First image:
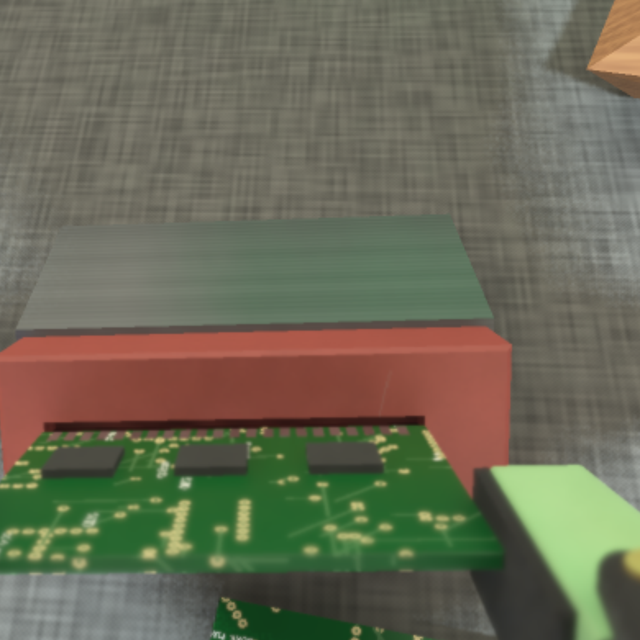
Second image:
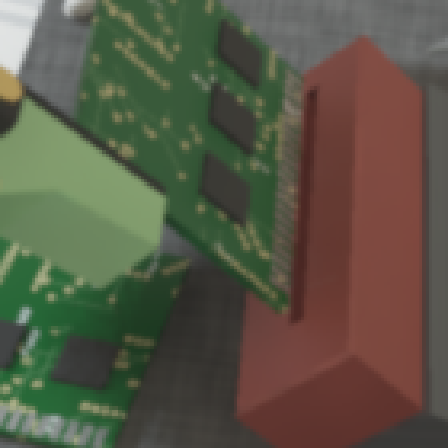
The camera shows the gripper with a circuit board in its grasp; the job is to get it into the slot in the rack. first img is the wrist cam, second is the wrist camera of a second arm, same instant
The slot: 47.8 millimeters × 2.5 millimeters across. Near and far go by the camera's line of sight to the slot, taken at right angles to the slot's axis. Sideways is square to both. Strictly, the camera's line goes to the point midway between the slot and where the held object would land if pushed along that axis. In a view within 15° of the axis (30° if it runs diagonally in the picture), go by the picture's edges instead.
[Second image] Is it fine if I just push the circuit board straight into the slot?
Yes. It's lined up and straight, so push it straight in.
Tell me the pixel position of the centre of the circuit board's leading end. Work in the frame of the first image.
[231, 434]
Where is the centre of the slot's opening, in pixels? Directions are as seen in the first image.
[231, 428]
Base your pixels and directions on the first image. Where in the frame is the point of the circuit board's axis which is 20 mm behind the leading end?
[224, 489]
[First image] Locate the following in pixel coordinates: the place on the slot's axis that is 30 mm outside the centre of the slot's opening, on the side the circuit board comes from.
[218, 515]
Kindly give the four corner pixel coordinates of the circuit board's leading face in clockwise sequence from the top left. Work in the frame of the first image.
[45, 431], [421, 424], [421, 437], [46, 444]
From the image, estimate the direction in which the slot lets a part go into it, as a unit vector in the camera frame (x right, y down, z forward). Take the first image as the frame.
[0.06, -0.19, 0.98]
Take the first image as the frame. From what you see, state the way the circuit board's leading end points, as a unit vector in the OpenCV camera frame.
[0.05, -0.19, 0.98]
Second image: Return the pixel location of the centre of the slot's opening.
[304, 197]
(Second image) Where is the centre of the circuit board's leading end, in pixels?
[293, 189]
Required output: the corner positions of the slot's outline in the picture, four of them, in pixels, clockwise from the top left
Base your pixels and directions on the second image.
[305, 92], [318, 85], [303, 319], [289, 326]
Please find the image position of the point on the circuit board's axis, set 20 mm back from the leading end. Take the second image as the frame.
[194, 104]
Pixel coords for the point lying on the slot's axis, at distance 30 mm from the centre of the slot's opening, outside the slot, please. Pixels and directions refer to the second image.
[154, 67]
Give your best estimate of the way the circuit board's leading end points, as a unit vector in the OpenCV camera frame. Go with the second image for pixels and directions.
[0.64, 0.52, 0.56]
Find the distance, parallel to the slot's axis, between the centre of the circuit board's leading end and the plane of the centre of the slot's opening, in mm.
2.2 mm
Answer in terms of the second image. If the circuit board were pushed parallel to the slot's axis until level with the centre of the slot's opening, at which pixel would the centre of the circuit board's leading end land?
[303, 198]
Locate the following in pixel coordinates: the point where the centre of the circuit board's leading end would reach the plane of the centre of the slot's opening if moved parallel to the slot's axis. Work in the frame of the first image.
[232, 429]
